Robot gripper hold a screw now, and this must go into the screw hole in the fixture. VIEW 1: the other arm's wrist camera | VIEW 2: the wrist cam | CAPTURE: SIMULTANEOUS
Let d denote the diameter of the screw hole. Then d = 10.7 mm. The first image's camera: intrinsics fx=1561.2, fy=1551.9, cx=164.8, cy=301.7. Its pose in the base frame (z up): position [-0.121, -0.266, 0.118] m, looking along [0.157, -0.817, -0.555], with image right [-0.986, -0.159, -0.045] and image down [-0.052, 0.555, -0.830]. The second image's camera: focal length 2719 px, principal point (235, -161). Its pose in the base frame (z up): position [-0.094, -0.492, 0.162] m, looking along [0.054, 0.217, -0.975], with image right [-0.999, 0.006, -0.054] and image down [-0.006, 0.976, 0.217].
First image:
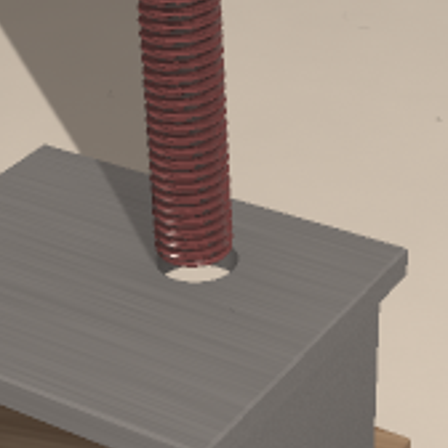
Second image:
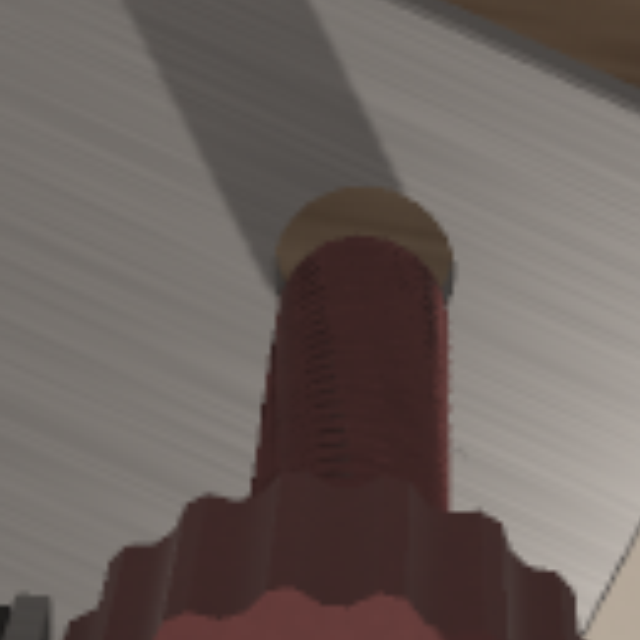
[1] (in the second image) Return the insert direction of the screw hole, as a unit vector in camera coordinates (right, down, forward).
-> [0.05, -0.22, 0.97]
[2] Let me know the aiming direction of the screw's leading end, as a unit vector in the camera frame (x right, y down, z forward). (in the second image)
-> [0.07, -0.22, 0.97]
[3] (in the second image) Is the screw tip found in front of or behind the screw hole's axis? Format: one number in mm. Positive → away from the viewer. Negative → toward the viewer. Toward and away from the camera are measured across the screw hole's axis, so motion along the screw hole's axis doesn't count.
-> 1.5
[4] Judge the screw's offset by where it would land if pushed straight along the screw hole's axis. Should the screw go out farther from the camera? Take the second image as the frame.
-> No
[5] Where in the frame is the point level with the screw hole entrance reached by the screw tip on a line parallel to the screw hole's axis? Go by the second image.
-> (363, 295)
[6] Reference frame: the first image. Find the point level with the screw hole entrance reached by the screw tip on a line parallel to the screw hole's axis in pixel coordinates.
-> (195, 265)
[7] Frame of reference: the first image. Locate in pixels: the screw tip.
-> (194, 248)
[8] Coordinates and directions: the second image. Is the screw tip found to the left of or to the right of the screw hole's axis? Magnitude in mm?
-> 0.0 mm
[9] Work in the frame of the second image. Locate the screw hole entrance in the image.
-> (363, 272)
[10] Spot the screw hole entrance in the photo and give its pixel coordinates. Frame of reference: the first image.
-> (197, 259)
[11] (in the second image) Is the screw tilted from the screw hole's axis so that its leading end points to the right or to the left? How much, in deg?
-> 1° right
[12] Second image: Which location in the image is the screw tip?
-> (362, 313)
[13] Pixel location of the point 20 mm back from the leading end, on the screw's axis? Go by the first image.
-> (185, 106)
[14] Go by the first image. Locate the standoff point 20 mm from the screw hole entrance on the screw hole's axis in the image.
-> (191, 119)
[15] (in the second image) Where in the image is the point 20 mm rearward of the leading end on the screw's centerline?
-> (352, 465)
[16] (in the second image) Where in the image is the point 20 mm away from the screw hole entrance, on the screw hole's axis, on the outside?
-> (360, 416)
